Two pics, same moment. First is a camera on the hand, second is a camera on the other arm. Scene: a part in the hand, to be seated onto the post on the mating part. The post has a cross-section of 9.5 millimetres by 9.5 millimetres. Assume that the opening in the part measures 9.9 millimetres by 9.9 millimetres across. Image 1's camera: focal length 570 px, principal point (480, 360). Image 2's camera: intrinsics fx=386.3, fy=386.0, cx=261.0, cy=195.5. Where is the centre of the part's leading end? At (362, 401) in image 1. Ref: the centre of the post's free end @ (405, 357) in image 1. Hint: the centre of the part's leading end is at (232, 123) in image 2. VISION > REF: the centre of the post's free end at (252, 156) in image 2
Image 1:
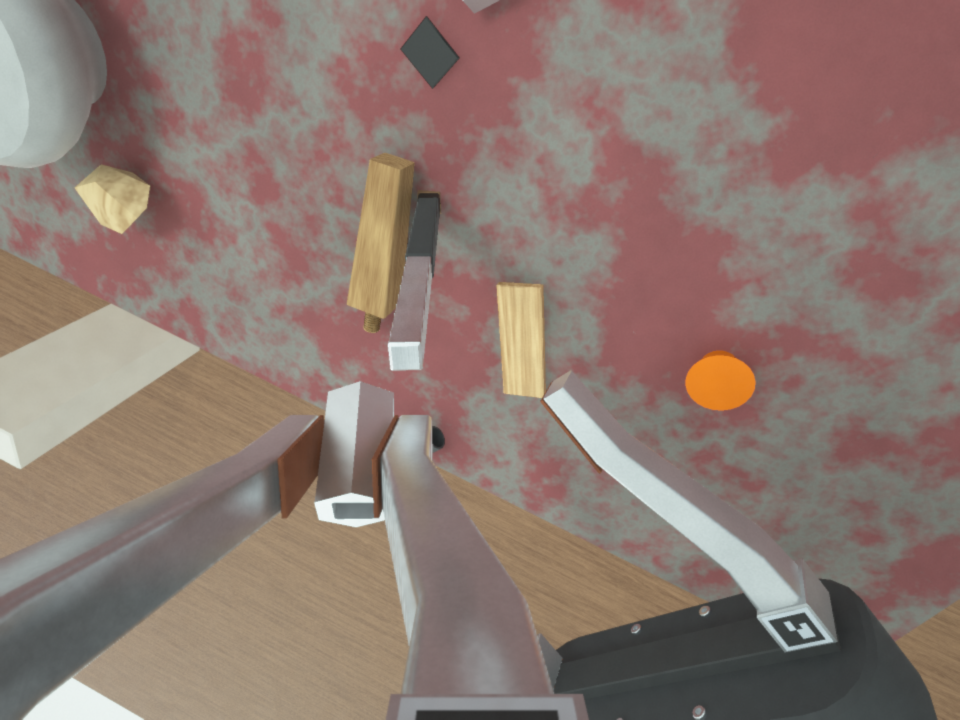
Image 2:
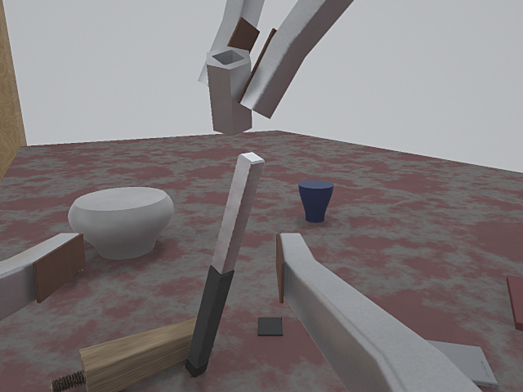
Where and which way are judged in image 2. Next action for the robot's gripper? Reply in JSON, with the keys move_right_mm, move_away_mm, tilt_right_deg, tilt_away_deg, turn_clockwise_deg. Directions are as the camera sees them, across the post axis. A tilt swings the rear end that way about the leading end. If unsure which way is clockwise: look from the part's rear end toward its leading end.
{"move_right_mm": 12.8, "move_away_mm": -3.0, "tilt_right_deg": 13, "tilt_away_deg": 17, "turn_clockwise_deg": -6}
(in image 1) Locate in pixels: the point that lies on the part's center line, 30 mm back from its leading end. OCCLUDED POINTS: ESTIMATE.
(354, 503)
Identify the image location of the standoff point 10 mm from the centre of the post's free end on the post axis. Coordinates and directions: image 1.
(402, 376)
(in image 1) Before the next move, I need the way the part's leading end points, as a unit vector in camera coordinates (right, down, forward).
[-0.06, -0.79, 0.61]
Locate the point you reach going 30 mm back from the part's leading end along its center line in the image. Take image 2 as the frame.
(228, 61)
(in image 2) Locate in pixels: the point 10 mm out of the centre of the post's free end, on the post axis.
(257, 137)
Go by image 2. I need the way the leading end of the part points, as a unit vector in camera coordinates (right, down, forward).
[-0.01, 0.70, 0.72]
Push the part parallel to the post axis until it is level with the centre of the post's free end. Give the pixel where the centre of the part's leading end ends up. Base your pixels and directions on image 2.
(226, 147)
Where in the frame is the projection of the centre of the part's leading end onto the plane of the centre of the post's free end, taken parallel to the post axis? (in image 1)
(368, 377)
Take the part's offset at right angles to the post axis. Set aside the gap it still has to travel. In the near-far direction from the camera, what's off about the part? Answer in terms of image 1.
It's too far from the camera.
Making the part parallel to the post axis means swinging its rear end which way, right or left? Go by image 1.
left
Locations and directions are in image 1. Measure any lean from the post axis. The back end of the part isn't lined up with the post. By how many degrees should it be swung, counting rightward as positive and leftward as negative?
-7°
